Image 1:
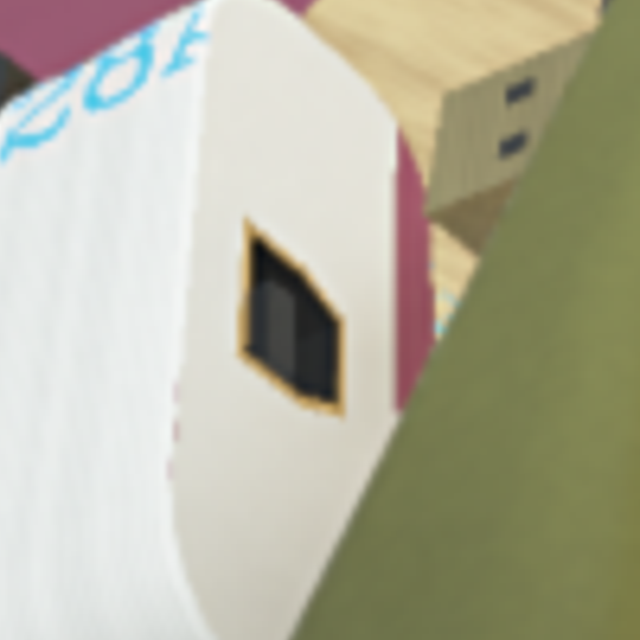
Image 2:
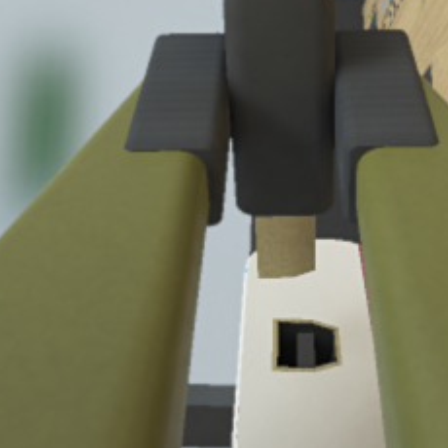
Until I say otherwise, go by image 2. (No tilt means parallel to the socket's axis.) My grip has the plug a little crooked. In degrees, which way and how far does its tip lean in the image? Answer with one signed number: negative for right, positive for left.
-2.6°
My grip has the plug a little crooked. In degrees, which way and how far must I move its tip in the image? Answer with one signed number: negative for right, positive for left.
2.6°
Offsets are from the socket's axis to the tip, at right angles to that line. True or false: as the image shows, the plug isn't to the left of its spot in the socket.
False
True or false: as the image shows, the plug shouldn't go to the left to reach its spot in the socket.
True
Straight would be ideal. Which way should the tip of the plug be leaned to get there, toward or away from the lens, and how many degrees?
Toward the lens, 9.6°
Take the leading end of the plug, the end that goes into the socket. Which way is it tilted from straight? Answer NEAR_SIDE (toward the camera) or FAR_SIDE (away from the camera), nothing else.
FAR_SIDE
